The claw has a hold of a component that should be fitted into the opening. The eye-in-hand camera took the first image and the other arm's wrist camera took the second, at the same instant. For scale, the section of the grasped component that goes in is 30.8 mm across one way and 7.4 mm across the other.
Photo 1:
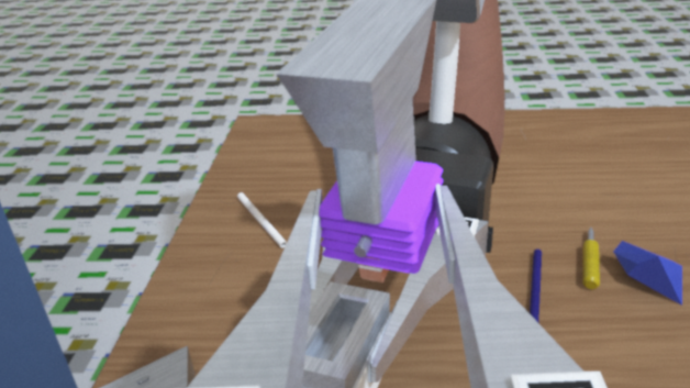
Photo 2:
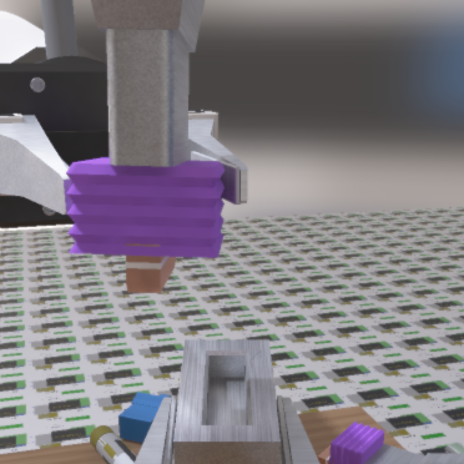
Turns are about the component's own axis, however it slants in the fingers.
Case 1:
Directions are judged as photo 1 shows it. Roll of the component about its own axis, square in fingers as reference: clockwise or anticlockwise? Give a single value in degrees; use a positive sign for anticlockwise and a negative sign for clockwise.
-20.8

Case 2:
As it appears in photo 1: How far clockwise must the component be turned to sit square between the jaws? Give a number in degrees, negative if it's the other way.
-20.8

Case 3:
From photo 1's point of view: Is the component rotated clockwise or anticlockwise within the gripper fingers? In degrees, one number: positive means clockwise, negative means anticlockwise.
20.8

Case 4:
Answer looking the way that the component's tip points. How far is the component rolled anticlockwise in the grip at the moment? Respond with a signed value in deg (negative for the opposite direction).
-20.8
